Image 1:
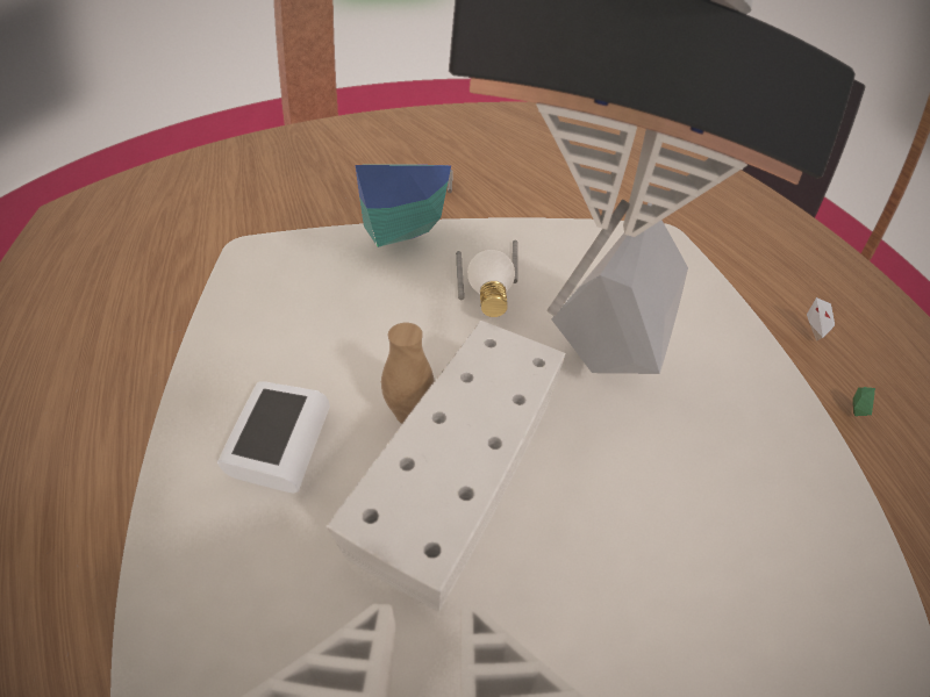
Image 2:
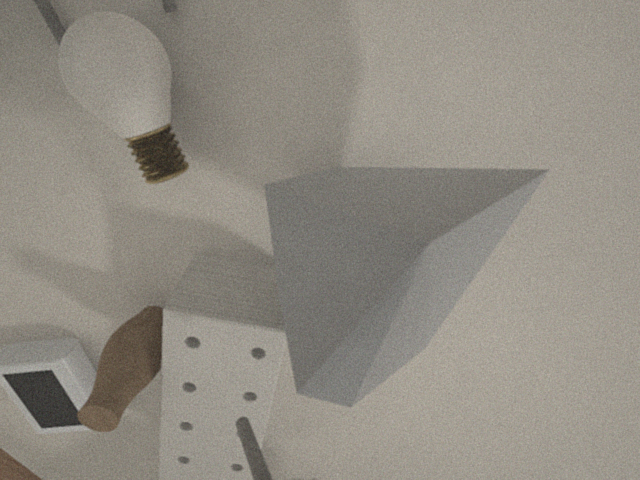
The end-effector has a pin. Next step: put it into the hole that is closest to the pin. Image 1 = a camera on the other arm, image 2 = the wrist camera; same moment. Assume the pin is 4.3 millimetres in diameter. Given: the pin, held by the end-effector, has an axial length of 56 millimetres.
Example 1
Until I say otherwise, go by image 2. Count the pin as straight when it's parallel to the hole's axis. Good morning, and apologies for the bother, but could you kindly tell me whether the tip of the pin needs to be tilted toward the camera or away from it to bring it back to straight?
Toward
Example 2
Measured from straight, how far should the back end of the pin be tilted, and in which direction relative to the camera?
30°, away from the camera
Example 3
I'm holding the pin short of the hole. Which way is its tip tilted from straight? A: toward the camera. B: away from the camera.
B
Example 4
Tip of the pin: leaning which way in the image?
Left
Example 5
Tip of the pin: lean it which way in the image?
Right
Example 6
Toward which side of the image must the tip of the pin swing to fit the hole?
Right
